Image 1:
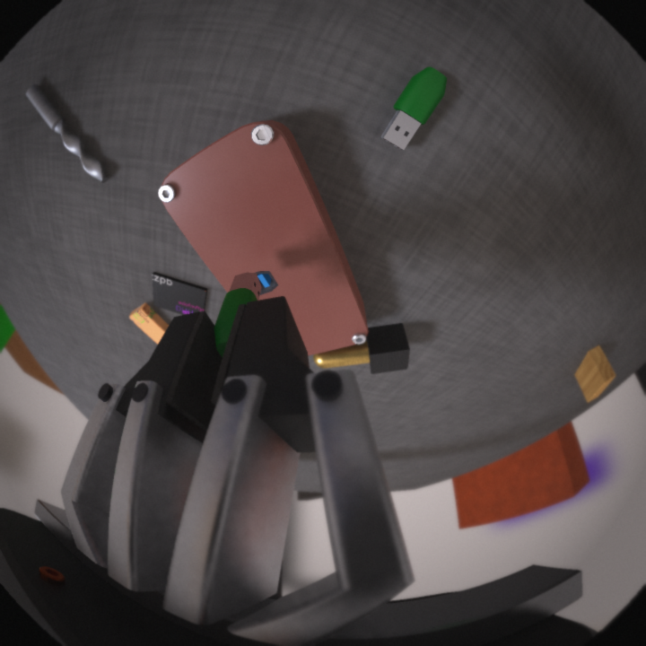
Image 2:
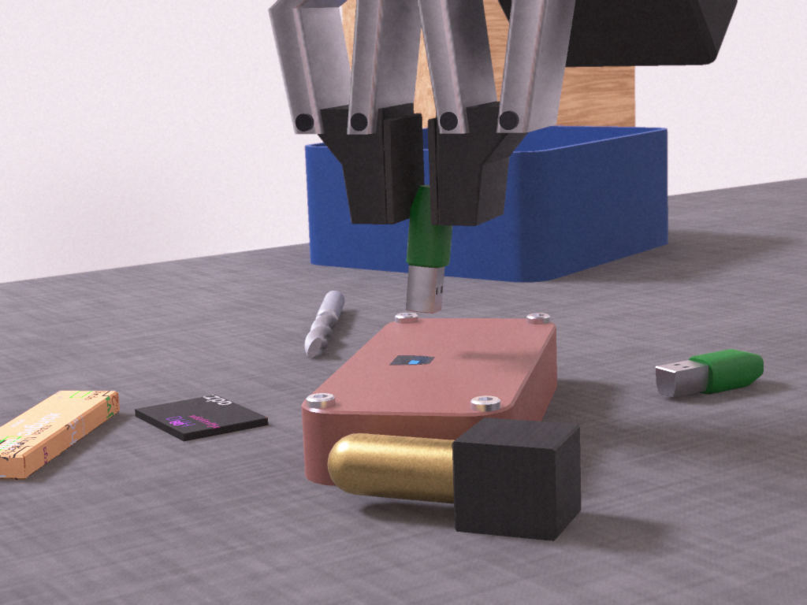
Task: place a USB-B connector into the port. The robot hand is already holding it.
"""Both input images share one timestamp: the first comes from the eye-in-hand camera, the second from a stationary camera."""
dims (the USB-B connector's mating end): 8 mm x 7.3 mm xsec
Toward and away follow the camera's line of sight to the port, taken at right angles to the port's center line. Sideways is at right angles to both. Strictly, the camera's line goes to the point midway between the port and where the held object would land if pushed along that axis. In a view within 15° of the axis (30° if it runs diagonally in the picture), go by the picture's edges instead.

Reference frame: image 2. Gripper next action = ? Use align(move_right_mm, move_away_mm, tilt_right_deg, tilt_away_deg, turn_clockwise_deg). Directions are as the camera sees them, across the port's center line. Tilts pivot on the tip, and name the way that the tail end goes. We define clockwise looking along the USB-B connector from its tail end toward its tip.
align(-3.4, -8.1, -6, -2, -10)
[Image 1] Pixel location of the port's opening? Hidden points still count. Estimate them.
(263, 282)
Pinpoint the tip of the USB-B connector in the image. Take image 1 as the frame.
(249, 282)
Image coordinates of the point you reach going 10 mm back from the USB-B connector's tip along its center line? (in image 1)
(244, 299)
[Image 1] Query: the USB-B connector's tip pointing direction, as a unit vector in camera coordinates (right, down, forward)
[-0.08, -0.66, 0.75]
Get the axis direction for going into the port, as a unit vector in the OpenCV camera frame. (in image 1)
[0.00, -0.72, 0.69]
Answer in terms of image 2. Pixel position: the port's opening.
(412, 360)
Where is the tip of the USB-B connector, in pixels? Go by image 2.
(424, 310)
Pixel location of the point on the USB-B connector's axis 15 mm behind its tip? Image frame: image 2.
(428, 253)
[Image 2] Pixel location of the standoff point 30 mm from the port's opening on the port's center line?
(408, 243)
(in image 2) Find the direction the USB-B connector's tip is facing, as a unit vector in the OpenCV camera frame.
[-0.07, 0.98, 0.16]
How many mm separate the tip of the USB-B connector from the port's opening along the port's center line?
11 mm
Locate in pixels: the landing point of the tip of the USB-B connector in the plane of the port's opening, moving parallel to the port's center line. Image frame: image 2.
(425, 352)
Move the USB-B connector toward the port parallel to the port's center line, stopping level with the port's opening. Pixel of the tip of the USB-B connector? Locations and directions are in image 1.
(255, 264)
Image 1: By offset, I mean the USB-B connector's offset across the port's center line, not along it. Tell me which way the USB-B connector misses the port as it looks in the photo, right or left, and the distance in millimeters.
Left, 5 millimeters
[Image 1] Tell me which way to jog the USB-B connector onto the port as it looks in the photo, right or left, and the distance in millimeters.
Right, 5 millimeters
